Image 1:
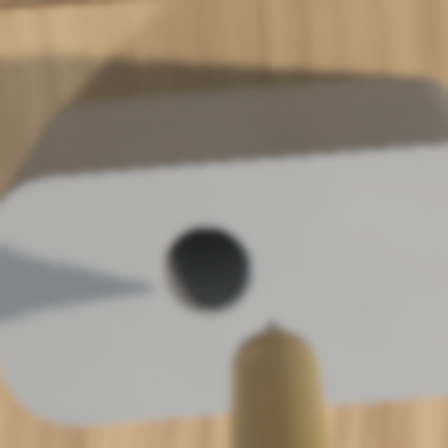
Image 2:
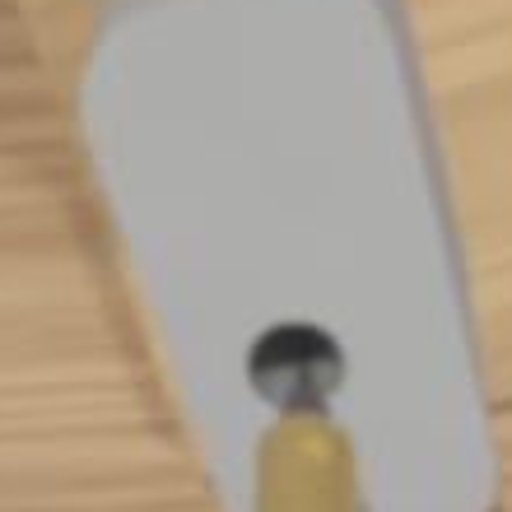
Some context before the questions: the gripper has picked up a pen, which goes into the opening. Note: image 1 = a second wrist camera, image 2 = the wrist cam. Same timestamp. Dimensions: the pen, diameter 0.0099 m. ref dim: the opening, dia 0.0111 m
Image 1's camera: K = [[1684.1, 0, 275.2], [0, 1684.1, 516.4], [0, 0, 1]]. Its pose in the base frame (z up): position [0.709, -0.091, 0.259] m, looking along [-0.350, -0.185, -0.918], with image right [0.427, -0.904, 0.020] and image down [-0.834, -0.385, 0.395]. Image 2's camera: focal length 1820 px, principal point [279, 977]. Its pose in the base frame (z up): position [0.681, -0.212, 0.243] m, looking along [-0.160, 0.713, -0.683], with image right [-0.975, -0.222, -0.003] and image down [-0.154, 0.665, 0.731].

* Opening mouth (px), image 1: [206, 269]
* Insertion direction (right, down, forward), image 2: [0.00, -0.73, 0.68]
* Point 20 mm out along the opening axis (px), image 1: [203, 315]
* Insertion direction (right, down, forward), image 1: [-0.02, -0.40, 0.92]
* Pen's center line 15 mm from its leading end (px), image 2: [305, 442]
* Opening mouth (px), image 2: [294, 370]

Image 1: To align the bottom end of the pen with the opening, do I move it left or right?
Left
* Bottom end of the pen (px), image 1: [272, 324]
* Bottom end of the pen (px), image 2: [304, 366]

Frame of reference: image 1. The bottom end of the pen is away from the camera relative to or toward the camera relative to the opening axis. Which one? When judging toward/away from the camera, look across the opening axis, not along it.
Away
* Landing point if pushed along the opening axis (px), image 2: [304, 300]
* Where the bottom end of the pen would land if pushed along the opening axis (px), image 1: [270, 291]
